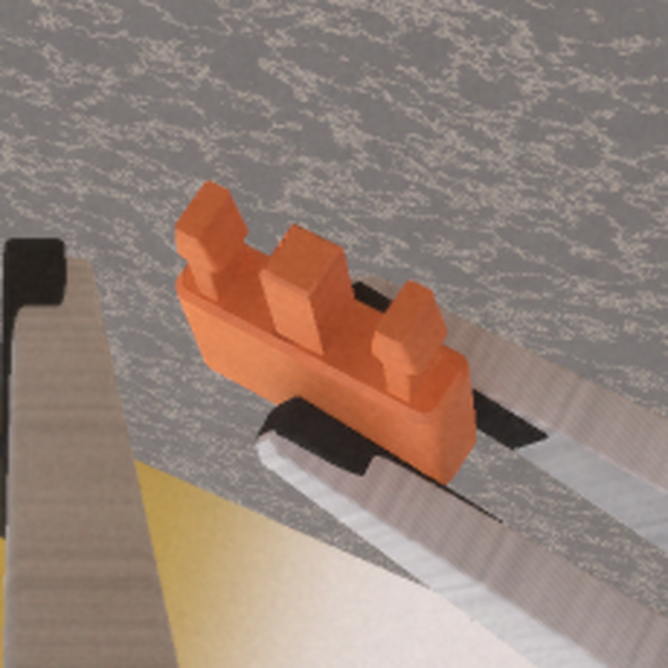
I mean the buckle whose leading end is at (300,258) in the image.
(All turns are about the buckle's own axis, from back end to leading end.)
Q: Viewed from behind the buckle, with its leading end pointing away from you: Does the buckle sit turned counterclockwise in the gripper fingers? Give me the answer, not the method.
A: Yes
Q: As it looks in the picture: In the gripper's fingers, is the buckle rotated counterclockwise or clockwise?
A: Clockwise
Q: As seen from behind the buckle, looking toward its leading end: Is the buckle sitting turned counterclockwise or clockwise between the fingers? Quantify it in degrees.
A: 5 degrees counterclockwise
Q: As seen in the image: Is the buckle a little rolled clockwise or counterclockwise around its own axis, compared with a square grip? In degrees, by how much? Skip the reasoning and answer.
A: 5 degrees clockwise
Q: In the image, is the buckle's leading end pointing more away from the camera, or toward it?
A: Toward
